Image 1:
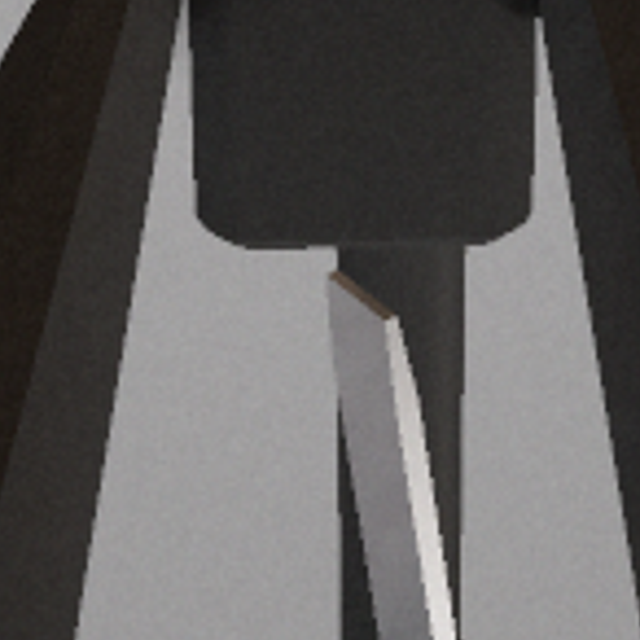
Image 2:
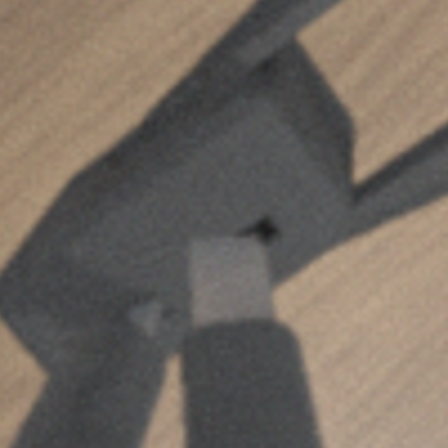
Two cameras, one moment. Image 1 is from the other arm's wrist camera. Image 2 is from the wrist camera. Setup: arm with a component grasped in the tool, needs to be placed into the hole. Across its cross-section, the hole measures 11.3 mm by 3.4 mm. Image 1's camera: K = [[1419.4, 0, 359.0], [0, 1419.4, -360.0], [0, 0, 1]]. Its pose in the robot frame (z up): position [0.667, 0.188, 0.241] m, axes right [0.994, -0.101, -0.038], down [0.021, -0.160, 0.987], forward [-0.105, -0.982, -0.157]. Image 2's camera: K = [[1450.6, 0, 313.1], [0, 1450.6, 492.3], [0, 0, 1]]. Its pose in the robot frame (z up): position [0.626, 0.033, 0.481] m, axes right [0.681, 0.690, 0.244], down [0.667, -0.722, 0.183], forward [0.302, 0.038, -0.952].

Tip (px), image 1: (360, 294)
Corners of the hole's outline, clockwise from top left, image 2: (205, 258), (266, 216), (279, 234), (219, 276)
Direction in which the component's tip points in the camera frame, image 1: [-0.15, -0.98, -0.16]

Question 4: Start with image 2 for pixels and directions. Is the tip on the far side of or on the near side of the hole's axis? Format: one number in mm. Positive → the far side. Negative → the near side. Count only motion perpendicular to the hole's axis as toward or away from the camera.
-4

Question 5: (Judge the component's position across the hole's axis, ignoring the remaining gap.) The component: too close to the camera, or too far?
Too close
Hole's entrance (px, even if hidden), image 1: (412, 146)

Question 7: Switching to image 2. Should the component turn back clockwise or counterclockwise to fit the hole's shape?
counterclockwise

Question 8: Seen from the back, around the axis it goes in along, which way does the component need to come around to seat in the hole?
Counterclockwise

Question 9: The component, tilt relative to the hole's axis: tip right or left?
Left

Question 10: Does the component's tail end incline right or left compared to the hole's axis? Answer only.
Right
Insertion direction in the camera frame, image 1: [0.00, -0.97, -0.23]
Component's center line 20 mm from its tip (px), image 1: (393, 495)
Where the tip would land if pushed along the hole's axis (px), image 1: (359, 158)
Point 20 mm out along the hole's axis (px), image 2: (230, 289)
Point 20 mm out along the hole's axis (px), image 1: (411, 345)

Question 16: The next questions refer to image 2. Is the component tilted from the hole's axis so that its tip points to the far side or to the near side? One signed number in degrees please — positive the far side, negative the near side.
-2

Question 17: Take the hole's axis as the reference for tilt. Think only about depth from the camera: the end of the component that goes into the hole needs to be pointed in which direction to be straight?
Away from the camera

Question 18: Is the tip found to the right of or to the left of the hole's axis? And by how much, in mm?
3 mm left
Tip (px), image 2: (224, 241)
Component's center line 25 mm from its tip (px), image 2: (234, 313)
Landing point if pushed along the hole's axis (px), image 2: (232, 215)
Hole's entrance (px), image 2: (242, 246)
